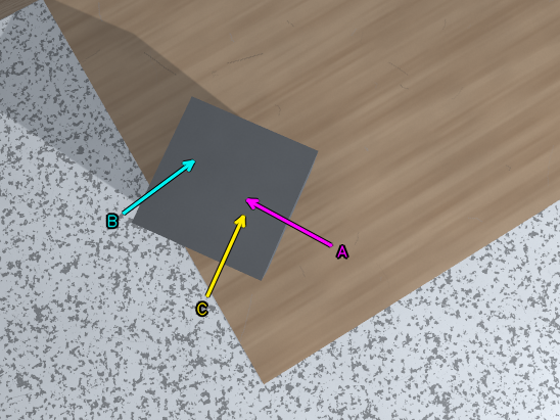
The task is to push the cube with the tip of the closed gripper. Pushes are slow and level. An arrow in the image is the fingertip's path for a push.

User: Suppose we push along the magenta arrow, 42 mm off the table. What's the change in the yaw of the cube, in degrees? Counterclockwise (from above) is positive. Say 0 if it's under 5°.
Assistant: 0

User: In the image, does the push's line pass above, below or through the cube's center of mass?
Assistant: Through it

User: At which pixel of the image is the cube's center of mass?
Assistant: (234, 193)

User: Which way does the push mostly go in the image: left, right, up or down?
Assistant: left

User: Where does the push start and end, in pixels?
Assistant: From (330, 245) to (248, 200)
